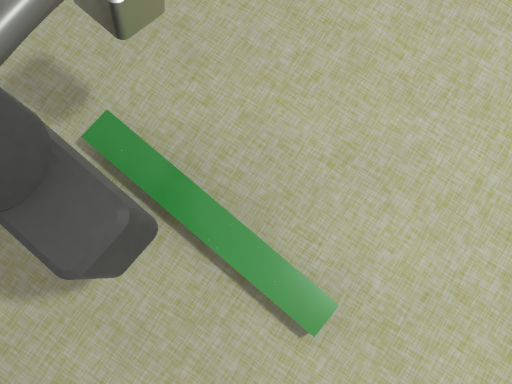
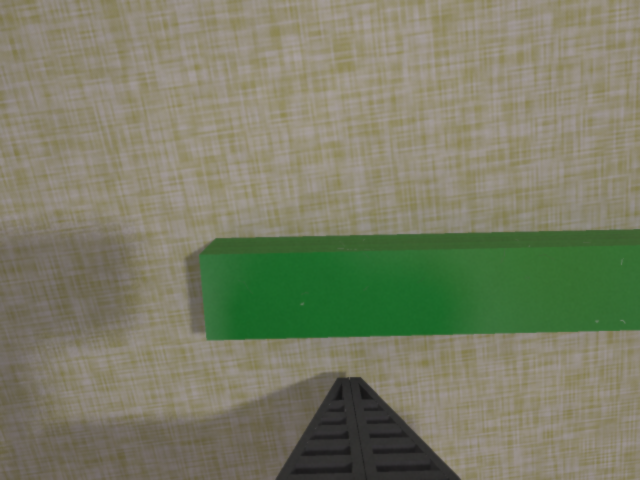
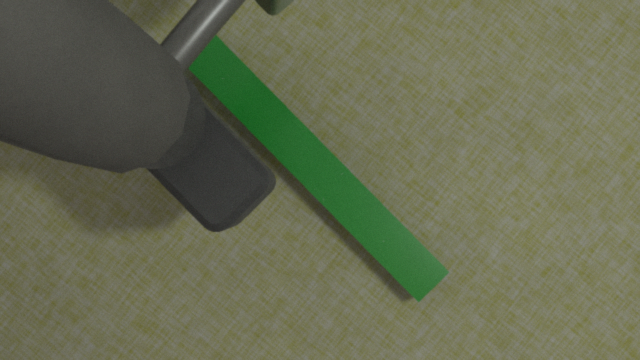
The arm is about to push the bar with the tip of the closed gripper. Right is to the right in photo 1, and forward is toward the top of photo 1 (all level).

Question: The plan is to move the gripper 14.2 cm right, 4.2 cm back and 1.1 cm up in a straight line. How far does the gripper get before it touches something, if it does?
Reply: About 4.8 cm
